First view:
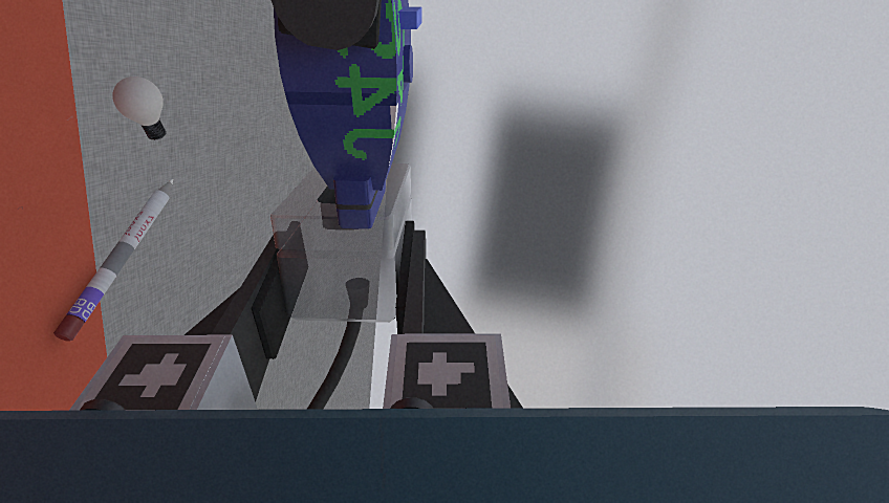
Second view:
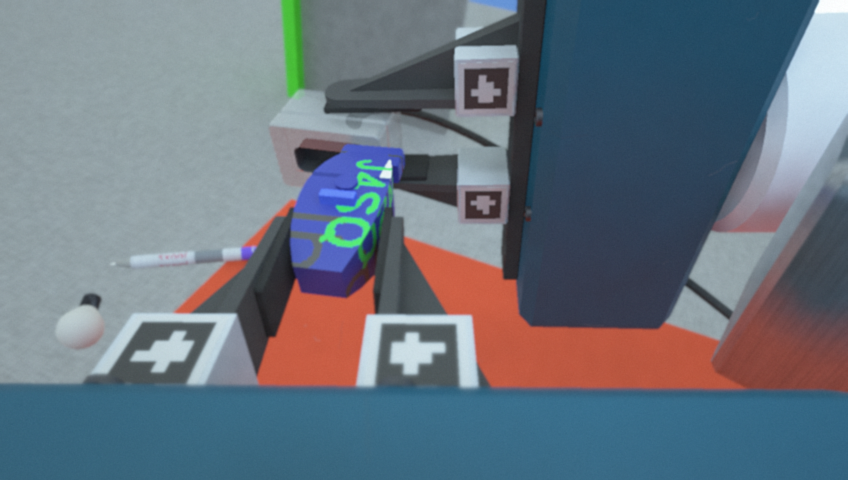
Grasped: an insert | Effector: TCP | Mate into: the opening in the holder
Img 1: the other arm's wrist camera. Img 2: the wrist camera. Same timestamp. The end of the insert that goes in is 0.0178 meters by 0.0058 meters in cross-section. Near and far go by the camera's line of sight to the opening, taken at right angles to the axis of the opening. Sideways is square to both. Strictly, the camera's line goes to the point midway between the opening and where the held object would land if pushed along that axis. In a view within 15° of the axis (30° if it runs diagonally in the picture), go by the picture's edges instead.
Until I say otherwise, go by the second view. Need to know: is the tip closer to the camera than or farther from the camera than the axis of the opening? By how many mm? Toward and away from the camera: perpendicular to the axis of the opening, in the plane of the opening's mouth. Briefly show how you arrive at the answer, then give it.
The second view: tip at (374, 154), opening at (327, 162)
The first view: tip at (364, 207), opening at (349, 185)
Let g be the gap along the axis, d the offset away from the second view's camera, and s the offset to the right in the second view
s ≈ 10.6 mm
In the second view it looks -9.5 mm out along the axis: 0.68 g + 0.73 d - 0.04 s = -9.5
In the first view it looks -4.1 mm out along the axis: 0.95 g + 0.22 d - 0.23 s = -4.1
Solving: g = 1.4 mm, d = -13.8 mm
=> 13.8 mm closer
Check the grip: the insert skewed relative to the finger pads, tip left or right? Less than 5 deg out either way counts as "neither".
right
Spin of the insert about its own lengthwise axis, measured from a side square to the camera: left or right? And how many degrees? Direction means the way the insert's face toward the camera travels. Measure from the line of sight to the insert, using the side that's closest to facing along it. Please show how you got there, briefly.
Across its tip, its midline runs from (346, 152) to (403, 156)
Square to the camera, that would run from (347, 142) to (401, 166)
So it's rolled about 24° left
=> 24 deg left
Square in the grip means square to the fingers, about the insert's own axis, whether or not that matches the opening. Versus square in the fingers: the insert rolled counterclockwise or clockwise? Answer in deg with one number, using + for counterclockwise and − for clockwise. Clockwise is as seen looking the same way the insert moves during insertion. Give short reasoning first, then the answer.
Across its tip, its midline runs from (346, 152) to (403, 156)
Square in the fingers, that would run from (346, 151) to (403, 157)
So it's rolled about 1° counterclockwise
=> 1
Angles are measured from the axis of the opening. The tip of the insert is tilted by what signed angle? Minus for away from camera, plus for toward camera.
-2°
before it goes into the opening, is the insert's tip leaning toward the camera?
no
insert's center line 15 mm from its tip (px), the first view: (357, 126)
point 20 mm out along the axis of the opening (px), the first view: (340, 88)
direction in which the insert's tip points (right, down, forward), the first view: [-0.01, 0.87, 0.50]
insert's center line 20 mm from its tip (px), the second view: (356, 197)
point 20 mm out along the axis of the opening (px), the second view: (301, 204)
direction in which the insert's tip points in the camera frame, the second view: [0.17, -0.69, 0.71]
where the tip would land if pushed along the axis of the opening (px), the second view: (376, 151)
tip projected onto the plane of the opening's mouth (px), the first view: (364, 215)
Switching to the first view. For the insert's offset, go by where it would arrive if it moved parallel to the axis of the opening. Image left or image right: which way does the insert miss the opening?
Image right
